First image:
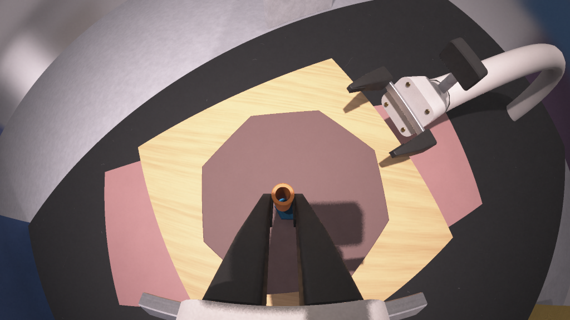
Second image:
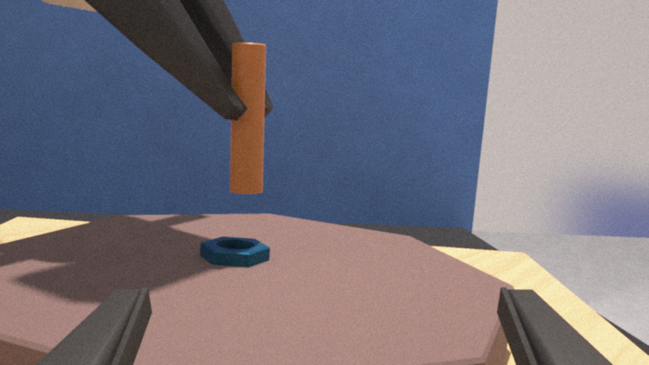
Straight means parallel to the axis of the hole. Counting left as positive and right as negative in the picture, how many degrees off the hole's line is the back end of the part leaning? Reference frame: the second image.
2.1°

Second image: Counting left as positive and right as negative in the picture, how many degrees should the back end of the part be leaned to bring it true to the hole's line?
-2.1°

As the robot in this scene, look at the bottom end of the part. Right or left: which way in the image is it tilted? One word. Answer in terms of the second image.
right

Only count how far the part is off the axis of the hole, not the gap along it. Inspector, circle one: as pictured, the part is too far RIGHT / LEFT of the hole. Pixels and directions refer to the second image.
Right

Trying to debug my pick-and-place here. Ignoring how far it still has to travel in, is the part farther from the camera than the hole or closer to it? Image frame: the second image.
Farther

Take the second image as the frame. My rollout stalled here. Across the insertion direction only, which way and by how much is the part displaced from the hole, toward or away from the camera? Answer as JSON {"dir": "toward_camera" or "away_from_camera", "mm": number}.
{"dir": "away_from_camera", "mm": 3.9}
